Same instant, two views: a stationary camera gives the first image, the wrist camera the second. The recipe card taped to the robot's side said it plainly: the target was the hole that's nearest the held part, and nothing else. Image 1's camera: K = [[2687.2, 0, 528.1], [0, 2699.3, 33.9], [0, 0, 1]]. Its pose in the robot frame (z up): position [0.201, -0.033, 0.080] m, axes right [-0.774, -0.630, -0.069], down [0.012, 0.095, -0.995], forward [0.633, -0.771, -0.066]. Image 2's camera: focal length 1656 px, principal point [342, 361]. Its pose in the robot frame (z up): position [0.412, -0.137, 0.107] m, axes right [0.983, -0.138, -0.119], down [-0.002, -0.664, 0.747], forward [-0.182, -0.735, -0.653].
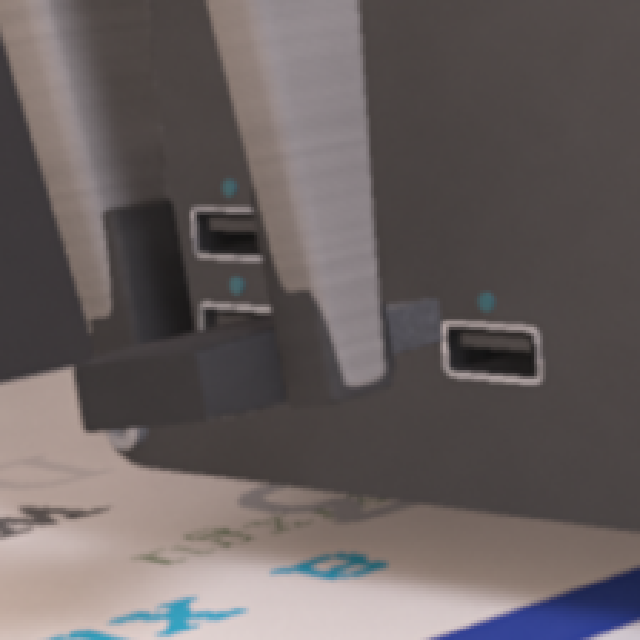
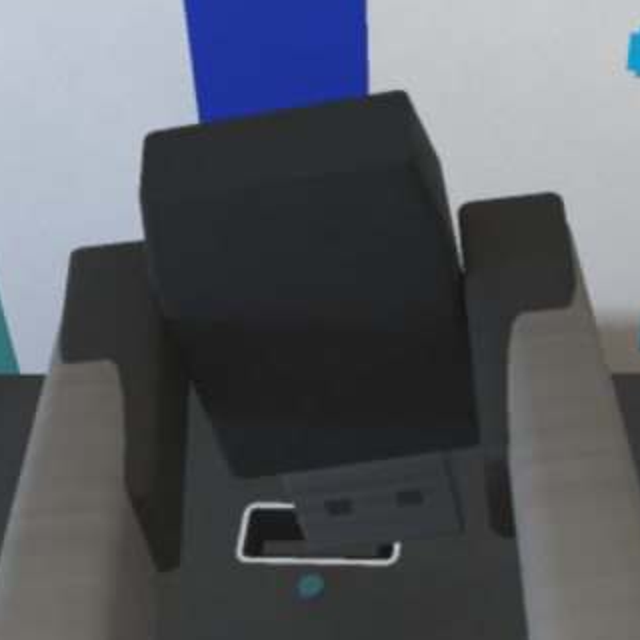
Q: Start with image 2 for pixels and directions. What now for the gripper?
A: Tilt the held part's tail end 3 degrees right, pivoting on its tip. Roll it 8 degrees clockwise, as seen from its tail end. Move the held part 5.4 mm left and 5.5 mm away from the camera. Then push it straight in.
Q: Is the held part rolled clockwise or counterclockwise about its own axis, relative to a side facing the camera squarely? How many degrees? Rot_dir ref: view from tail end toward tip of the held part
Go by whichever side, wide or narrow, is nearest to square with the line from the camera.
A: Clockwise, 11 degrees
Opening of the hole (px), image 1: [491, 351]
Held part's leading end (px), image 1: [398, 324]
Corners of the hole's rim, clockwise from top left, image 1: [444, 324], [535, 331], [539, 379], [448, 371]
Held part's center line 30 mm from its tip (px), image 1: [203, 376]
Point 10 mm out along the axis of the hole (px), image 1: [429, 369]
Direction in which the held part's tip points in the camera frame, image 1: [0.59, -0.08, 0.80]
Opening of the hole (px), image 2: [320, 533]
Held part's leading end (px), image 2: [386, 522]
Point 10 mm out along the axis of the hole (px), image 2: [301, 458]
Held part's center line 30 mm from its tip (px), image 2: [305, 250]
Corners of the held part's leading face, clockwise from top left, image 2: [310, 509], [461, 488], [465, 535], [310, 556]
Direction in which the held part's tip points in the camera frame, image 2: [0.19, 0.65, 0.73]
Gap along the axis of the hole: 6.8 mm
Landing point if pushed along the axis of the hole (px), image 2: [396, 572]
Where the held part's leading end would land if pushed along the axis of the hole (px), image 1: [441, 313]
